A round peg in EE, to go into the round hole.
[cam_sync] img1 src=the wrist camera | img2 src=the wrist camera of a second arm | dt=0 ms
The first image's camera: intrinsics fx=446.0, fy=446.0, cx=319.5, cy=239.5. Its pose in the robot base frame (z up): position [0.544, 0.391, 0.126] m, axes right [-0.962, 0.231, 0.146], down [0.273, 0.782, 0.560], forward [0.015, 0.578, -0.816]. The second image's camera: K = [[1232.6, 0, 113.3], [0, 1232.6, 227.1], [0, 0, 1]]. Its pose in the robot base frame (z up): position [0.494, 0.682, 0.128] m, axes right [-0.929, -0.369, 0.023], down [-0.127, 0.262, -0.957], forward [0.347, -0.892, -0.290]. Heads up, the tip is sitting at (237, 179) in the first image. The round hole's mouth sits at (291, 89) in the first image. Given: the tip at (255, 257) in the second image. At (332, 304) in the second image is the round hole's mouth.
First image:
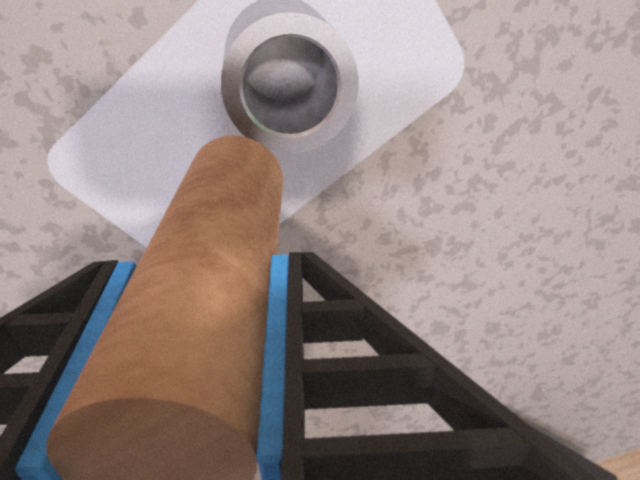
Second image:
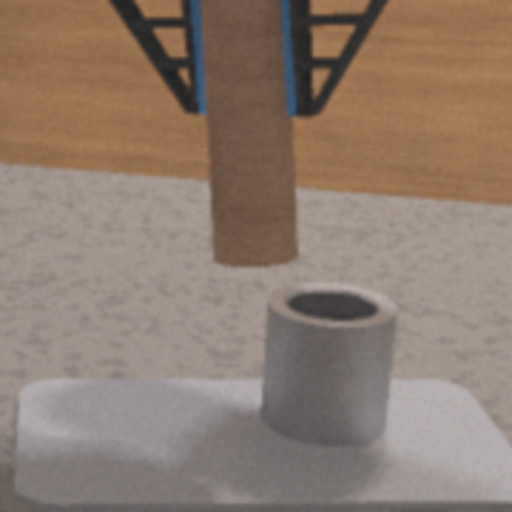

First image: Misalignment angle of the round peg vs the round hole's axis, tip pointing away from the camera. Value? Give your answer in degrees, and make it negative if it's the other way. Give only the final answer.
1
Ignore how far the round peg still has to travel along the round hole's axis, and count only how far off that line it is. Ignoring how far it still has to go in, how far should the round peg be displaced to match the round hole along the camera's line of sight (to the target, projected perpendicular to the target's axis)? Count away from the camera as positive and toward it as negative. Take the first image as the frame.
-13.6 mm
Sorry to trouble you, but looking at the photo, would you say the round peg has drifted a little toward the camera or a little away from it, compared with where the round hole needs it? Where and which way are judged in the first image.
away
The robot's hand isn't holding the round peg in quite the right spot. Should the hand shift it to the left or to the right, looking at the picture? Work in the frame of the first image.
It should shift it to the right.
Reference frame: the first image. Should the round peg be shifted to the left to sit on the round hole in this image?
No
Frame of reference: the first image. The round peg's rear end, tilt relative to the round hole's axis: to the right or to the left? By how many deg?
Left, 7 degrees
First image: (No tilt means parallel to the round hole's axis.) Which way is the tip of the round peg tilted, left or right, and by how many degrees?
Right, 7 degrees
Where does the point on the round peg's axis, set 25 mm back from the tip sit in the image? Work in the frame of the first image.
(216, 249)
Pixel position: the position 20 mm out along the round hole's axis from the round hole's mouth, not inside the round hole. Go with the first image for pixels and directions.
(301, 121)
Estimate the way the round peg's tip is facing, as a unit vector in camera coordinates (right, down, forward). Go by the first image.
[-0.03, -0.55, 0.83]
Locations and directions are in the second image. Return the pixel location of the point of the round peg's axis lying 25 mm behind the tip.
(251, 145)
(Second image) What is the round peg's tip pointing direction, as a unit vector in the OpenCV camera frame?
[0.06, 0.98, 0.21]
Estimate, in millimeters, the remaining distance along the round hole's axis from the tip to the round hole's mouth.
12.2 mm
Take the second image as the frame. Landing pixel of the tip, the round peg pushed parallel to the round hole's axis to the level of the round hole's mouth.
(252, 309)
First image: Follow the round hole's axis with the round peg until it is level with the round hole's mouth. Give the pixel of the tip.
(237, 155)
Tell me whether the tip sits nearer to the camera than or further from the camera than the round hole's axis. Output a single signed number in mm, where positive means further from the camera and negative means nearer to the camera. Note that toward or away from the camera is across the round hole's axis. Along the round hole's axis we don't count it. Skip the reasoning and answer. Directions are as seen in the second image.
-7.3
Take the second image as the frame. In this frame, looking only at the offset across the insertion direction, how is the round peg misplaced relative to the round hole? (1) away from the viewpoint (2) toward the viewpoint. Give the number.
2
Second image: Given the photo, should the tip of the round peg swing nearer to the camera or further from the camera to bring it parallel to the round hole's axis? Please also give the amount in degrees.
Further, 4 degrees
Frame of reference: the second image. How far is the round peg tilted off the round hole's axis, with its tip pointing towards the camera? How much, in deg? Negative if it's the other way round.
4
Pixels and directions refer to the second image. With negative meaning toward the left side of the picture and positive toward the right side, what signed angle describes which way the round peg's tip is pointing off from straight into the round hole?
+6°
